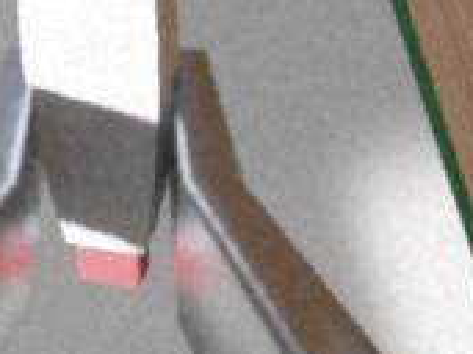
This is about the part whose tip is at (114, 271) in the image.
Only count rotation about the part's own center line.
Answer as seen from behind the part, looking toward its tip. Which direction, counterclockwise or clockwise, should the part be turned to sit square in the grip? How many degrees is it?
17° counterclockwise
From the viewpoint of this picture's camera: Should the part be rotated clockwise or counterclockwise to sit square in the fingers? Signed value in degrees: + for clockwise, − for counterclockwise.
-17
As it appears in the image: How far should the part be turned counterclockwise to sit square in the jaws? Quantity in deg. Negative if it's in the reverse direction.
+17
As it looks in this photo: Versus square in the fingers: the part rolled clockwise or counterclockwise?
clockwise
